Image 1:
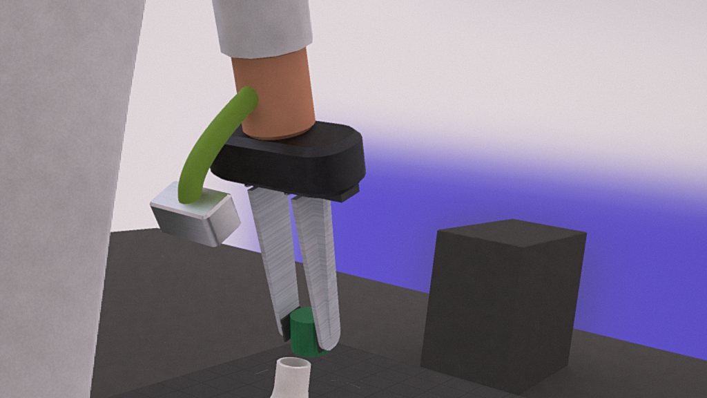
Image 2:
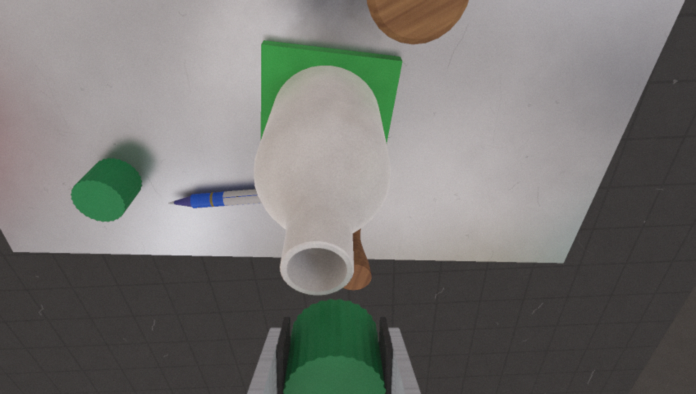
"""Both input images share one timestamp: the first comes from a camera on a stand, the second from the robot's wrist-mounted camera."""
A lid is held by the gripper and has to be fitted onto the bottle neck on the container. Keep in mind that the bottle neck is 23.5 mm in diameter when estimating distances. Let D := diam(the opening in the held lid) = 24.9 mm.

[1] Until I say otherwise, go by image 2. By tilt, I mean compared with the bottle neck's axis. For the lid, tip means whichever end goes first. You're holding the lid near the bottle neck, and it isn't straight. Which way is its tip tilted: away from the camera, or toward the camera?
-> away
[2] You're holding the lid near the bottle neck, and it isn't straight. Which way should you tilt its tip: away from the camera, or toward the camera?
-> toward
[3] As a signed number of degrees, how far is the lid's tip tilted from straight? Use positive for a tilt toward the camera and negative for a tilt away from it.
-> -12°
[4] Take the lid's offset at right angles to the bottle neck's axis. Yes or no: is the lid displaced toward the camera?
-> No
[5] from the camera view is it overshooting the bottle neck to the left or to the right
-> to the right
